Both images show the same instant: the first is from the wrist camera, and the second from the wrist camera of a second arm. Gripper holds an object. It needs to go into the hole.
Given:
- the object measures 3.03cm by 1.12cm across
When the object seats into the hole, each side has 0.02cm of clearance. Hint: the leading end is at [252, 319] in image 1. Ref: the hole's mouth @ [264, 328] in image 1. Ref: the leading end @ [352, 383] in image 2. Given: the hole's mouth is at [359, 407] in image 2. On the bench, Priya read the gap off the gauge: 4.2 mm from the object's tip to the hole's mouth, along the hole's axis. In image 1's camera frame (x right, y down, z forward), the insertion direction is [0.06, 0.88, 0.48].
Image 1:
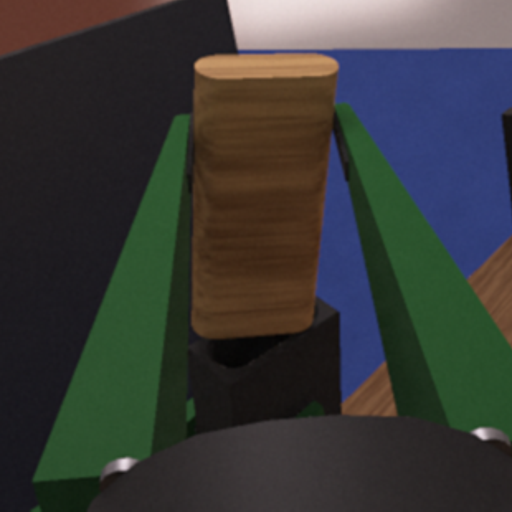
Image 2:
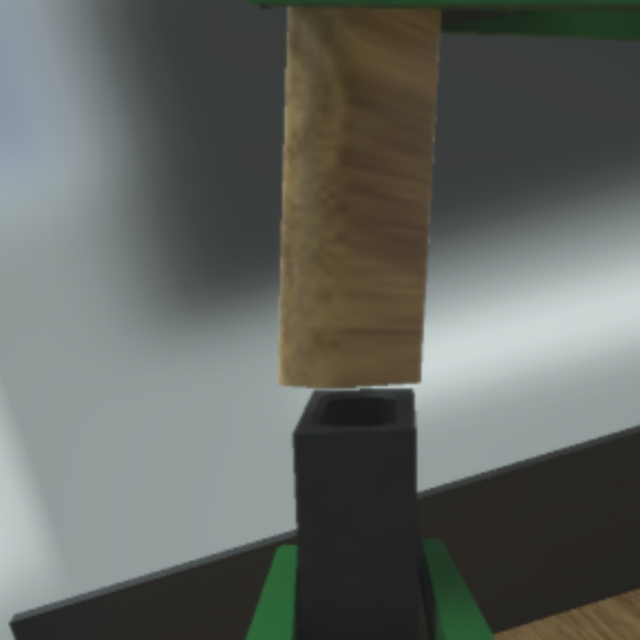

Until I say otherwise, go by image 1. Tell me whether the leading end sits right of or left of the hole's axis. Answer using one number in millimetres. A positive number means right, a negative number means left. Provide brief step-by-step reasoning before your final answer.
Leading end at [252, 319], hole at [264, 328]
Gap along the axis ≈ 4.2 mm
Pushed straight in, it lands at [253, 332]
Its miss has a component of 10.6 px left
Scale that way ≈ 3.97 px/mm
Offset = 10.6 / 3.97 = 2.7 mm
So: -2.7
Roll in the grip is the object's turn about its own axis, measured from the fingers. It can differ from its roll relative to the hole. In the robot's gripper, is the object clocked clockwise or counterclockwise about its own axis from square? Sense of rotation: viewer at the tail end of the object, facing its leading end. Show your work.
Across its leading end, its midline runs from [192, 324] to [311, 314]
Square in the fingers, that would run from [192, 319] to [312, 319]
So it's rolled about 7° counterclockwise
So: Counterclockwise
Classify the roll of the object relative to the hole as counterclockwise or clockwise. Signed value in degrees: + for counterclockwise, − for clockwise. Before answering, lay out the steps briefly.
Across its leading end, its midline runs from [192, 324] to [311, 314]
Matched to the hole, that would run from [204, 345] to [297, 295]
So it's rolled about 31° clockwise
So: -31
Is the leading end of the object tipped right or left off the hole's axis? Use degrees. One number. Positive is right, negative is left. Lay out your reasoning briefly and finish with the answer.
Leading end at [252, 319]
50 mm back along its center line: [262, 146]
If it were straight, that would be at [238, 147]
The difference has a component of 24.7 px right
At about 4.55 px/mm, that's 24.7 / 4.55 = 5.4 mm
Its tail end leans asin(5.4 / 50) = 6° that way, so its leading end points left
So: -6
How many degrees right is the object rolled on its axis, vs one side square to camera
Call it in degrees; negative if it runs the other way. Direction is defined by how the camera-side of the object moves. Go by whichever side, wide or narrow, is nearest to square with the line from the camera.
11
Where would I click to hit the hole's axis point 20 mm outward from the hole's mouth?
[259, 265]
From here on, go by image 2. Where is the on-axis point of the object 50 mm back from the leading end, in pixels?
[367, 29]
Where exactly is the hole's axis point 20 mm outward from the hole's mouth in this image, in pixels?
[355, 274]
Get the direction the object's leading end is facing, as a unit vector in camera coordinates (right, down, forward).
[-0.04, 0.98, 0.20]
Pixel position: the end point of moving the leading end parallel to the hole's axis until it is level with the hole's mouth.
[353, 410]
